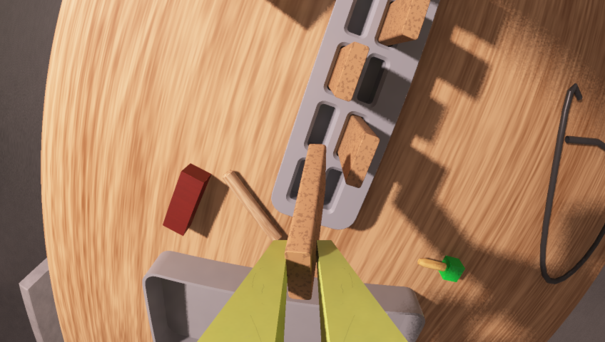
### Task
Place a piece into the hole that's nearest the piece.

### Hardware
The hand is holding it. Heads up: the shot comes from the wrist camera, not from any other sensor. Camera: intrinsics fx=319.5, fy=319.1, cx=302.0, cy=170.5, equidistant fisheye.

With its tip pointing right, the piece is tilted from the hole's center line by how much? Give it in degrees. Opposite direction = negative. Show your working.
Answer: Tip at (317, 168)
50 mm back along its center line: (302, 254)
If it were straight, that would be at (319, 221)
The difference has a component of 15.8 px left
At about 3.25 px/mm, that's 15.8 / 3.25 = 4.9 mm
Its back end leans asin(4.9 / 50) = 6° that way, so its tip points right
=> 6

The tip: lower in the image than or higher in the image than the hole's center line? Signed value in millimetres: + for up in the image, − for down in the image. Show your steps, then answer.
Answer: Tip at (317, 168), hole at (321, 127)
Gap along the axis ≈ 42.6 mm
Pushed straight in, it lands at (316, 144)
Its miss has a component of 16.2 px down in the image
Scale that way ≈ 1.72 px/mm
Offset = 16.2 / 1.72 = 9.4 mm
=> -9.4

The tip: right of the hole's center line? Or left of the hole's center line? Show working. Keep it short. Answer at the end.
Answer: Tip at (317, 168), hole at (321, 127)
Gap along the axis ≈ 42.6 mm
Pushed straight in, it lands at (316, 144)
Its miss has a component of 4.9 px left
Scale that way ≈ 1.77 px/mm
Offset = 4.9 / 1.77 = 2.8 mm
=> Left

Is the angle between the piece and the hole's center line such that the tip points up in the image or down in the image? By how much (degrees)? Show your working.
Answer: Tip at (317, 168)
50 mm back along its center line: (302, 254)
If it were straight, that would be at (319, 221)
The difference has a component of 36.4 px down in the image
At about 2.75 px/mm, that's 36.4 / 2.75 = 13.2 mm
Its back end leans asin(13.2 / 50) = 15° that way, so its tip points up in the image
=> Up, 15 degrees

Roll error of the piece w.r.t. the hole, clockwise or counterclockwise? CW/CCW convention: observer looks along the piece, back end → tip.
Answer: Counterclockwise

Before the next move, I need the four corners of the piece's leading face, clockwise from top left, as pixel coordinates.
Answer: (308, 143), (326, 144), (325, 190), (309, 189)

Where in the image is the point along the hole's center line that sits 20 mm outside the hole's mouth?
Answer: (322, 135)

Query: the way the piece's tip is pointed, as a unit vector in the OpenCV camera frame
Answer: [0.13, -0.56, 0.82]

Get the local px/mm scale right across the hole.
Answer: 1.8
